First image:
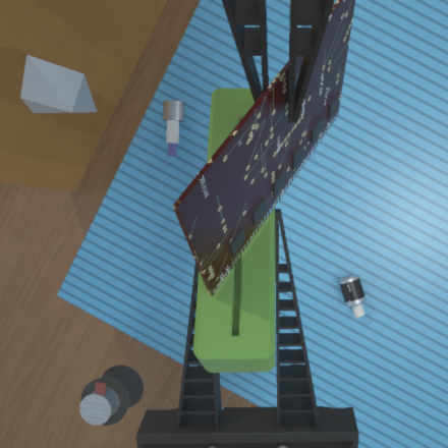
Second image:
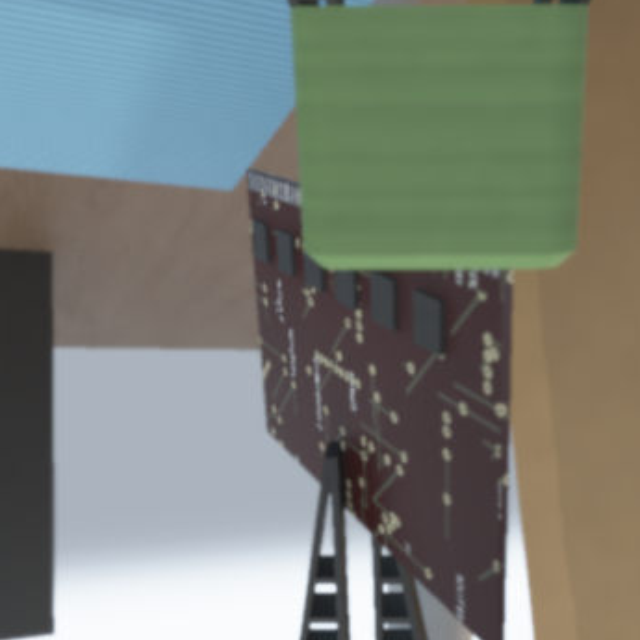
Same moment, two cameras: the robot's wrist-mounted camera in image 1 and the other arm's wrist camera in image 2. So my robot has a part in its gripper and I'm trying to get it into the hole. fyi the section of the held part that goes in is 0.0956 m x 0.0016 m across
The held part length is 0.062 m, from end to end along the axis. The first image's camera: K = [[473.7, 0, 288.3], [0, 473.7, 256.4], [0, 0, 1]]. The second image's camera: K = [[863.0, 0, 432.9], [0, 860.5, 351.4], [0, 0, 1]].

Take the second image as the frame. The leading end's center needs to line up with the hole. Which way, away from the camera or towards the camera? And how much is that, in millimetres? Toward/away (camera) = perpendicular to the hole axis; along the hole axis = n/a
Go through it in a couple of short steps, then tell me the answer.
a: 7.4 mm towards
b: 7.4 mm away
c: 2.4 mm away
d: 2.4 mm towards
The second image: leading end at (344, 197), hole at (437, 190)
The first image: leading end at (279, 197), hole at (239, 214)
Let g be the gap along the axis, d the offset away from the second image's camera, and s the offset to the right in the second image
s ≈ -15.3 mm
In the second image it looks 1.2 mm out along the axis: 0.99 g - 0.15 d - 0.01 s = 1.2
In the first image it looks 4.4 mm out along the axis: 0.5 g + 0.84 d + 0.19 s = 4.4
Solving: g = 2.2 mm, d = 7.4 mm
Answer: a

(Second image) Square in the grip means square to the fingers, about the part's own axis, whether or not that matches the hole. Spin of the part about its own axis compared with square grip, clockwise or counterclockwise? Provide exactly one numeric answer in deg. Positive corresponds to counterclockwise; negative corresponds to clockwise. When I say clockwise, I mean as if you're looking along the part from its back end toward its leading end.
-31

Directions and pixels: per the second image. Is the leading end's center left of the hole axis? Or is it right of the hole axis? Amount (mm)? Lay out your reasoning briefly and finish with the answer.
Leading end at (344, 197), hole at (437, 190)
Gap along the axis ≈ 2.2 mm
Pushed straight in, it lands at (344, 184)
Its miss has a component of 92.7 px left
Scale that way ≈ 6.05 px/mm
Offset = 92.7 / 6.05 = 15.3 mm
Answer: 15.3 mm left

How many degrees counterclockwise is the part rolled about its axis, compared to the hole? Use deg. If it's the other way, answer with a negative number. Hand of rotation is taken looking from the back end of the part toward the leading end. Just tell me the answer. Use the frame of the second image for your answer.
-31

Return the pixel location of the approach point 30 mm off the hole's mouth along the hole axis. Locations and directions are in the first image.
(232, 170)

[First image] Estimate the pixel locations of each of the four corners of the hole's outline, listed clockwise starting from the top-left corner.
(239, 121), (245, 121), (239, 330), (232, 330)

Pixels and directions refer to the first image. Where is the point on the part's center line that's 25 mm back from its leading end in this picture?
(278, 158)

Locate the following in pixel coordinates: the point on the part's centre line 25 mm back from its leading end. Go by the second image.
(350, 337)

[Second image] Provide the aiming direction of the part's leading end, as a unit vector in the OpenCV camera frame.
[-0.01, -0.95, -0.33]

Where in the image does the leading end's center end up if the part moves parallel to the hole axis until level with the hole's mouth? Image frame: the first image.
(279, 200)

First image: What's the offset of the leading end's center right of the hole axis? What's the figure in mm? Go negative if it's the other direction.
+16.2
